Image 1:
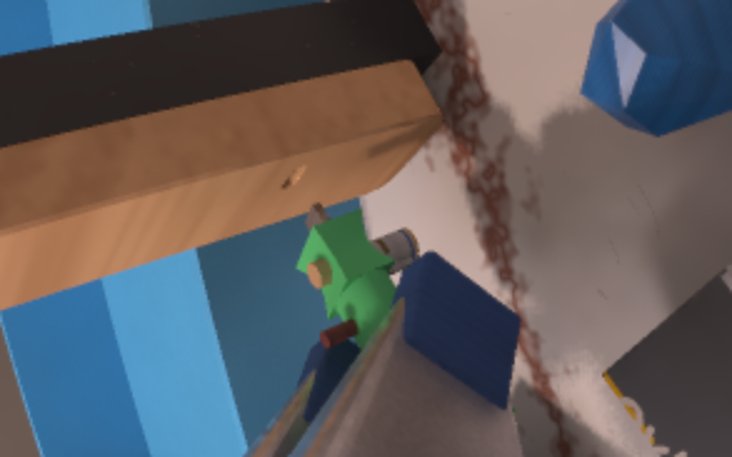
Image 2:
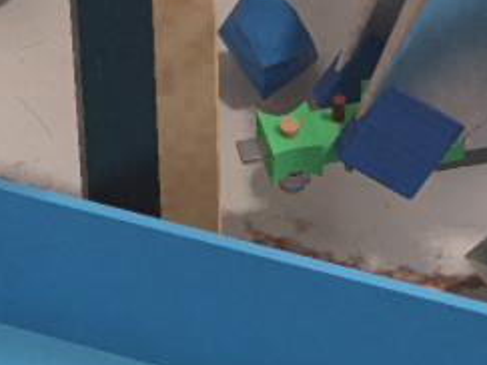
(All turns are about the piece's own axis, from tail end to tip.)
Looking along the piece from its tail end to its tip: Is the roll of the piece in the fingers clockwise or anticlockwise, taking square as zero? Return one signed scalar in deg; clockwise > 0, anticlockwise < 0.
-20
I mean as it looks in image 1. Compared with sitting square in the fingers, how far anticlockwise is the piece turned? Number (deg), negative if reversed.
+20
